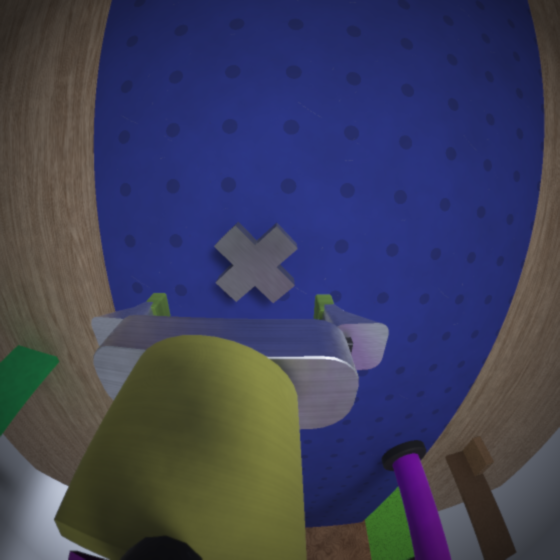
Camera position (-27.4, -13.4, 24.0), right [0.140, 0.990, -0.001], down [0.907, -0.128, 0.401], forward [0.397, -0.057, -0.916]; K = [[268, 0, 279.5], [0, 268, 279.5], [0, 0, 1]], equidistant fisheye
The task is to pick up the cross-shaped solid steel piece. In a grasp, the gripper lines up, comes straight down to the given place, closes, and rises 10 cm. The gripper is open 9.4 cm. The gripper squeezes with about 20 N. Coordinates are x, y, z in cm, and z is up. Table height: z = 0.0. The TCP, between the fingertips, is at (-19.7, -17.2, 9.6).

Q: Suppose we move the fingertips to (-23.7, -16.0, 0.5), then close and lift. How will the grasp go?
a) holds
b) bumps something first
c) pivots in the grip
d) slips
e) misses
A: d

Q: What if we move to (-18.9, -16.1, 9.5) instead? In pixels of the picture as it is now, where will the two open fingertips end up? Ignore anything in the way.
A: (186, 313) and (331, 315)

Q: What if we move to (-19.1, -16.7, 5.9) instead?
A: (193, 287) and (315, 288)
